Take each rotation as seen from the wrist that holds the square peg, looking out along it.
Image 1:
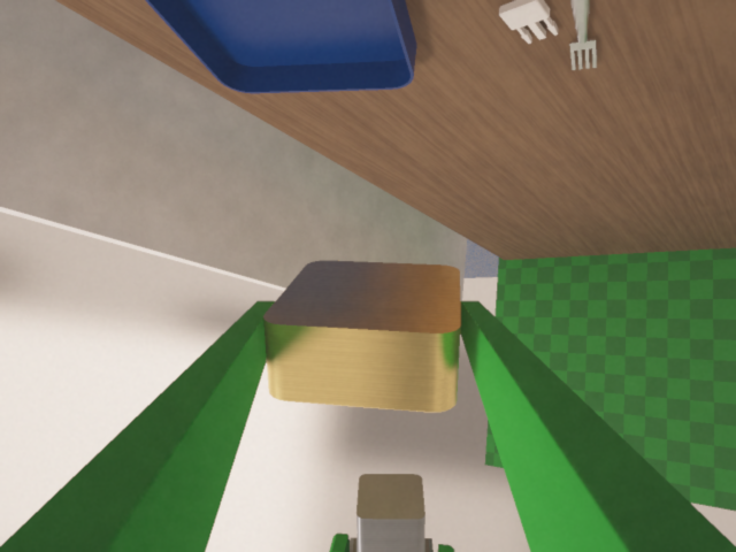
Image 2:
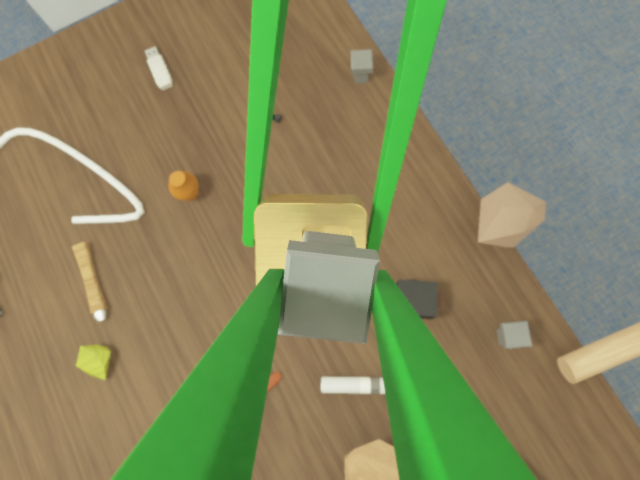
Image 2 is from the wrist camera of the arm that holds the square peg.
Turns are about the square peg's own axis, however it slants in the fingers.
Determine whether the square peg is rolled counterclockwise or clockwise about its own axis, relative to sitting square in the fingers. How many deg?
clockwise, 6.5°
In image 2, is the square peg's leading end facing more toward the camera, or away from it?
away
